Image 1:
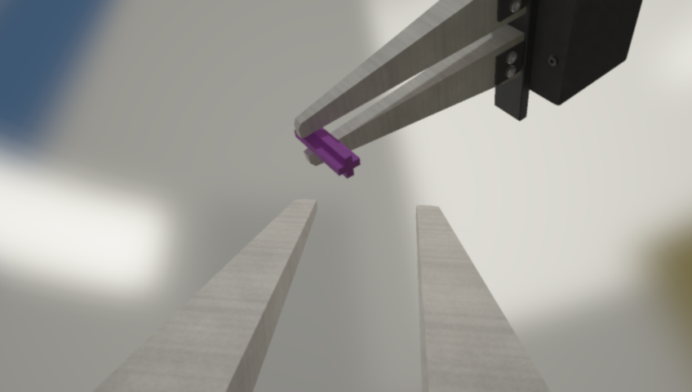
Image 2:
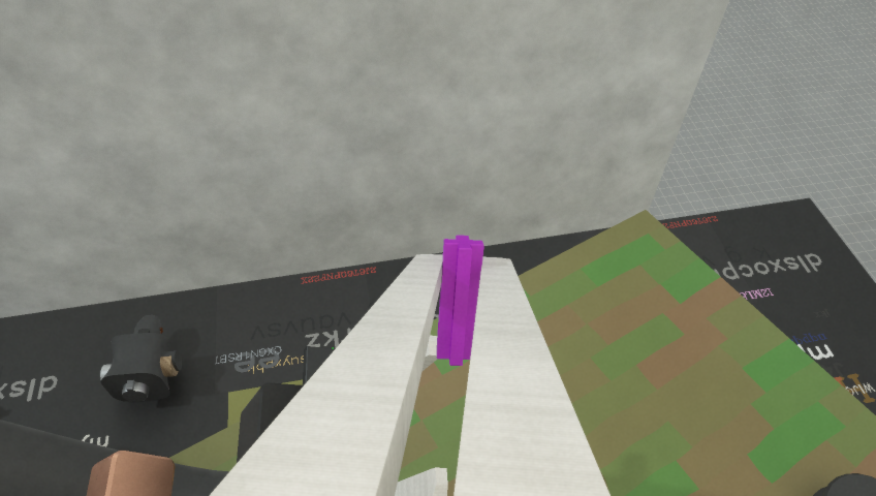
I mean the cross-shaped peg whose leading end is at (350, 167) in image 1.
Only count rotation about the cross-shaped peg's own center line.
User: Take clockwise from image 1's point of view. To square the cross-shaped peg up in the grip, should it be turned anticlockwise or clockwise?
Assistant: Anticlockwise
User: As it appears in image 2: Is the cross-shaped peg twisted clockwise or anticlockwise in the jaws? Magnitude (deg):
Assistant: Anticlockwise, 9°
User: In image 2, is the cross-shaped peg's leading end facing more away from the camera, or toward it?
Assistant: Away
